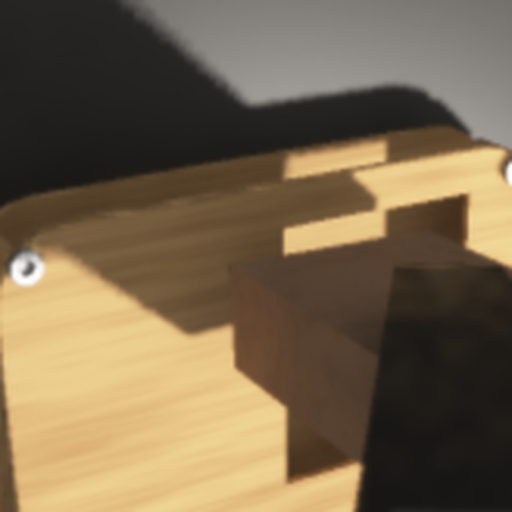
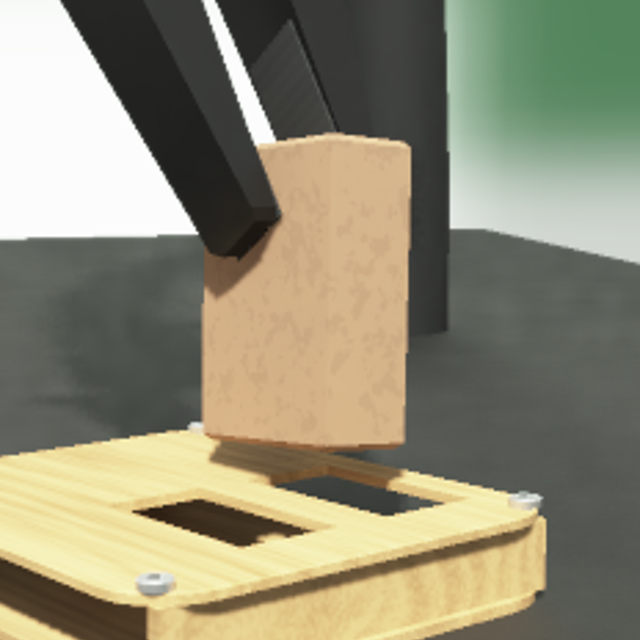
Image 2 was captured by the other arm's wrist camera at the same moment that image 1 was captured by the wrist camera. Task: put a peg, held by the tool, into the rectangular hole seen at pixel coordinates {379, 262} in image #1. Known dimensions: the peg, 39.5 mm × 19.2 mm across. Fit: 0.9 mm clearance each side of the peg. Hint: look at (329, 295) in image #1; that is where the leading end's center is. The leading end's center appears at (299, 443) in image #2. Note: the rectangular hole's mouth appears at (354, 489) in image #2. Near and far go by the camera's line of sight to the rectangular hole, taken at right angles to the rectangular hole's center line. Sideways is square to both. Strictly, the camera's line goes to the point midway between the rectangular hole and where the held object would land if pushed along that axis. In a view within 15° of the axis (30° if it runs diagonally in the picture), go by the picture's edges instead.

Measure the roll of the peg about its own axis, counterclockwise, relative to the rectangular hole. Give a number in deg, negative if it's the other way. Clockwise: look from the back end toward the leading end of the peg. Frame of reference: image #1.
0

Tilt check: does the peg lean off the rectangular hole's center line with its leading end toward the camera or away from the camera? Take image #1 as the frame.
Away

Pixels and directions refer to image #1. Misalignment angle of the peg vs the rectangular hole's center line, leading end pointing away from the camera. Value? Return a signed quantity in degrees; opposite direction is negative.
7

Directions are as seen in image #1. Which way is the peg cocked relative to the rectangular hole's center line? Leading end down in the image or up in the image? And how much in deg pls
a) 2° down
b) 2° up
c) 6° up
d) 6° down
a

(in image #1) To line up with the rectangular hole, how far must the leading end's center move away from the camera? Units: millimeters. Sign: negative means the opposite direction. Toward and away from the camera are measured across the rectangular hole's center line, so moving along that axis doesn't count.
11

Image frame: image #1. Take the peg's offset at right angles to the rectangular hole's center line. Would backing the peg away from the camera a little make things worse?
No

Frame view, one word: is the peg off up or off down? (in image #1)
down

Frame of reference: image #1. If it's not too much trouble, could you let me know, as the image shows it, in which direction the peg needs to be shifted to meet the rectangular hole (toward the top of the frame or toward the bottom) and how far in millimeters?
Toward the top of the frame, 10 mm
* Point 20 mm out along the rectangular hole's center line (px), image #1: (441, 298)
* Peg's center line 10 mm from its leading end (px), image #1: (355, 310)
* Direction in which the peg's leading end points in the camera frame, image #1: [-0.48, -0.28, 0.83]
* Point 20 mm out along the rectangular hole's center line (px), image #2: (354, 384)
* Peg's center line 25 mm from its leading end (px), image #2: (301, 315)
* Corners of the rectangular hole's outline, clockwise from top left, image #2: (245, 479), (327, 465), (470, 498), (386, 516)
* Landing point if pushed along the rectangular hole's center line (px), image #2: (300, 477)
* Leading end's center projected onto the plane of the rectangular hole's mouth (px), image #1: (310, 283)
